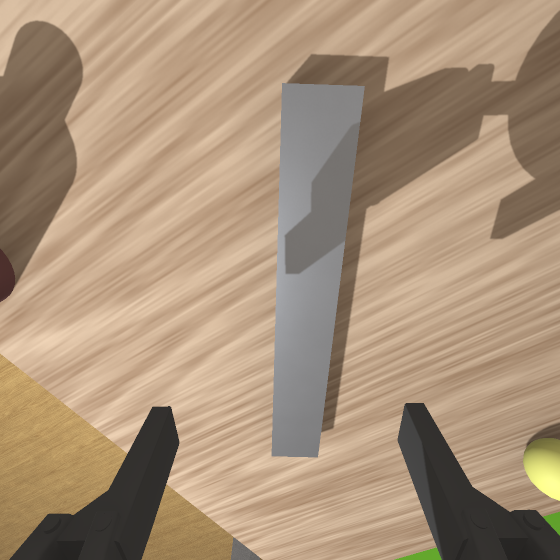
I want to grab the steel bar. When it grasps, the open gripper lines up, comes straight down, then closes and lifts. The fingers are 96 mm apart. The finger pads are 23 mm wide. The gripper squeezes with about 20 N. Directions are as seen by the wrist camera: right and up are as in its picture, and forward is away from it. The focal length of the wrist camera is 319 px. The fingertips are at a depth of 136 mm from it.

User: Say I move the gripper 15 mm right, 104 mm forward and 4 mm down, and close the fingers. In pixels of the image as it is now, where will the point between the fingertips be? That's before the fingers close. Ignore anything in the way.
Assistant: [304, 366]

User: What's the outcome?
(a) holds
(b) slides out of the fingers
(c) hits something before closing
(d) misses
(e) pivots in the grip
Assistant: e

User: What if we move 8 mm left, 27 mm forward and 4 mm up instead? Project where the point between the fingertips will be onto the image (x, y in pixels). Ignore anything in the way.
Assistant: [271, 392]

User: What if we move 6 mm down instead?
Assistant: [287, 437]

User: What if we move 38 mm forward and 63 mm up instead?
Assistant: [285, 277]

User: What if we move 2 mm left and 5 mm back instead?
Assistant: [281, 430]
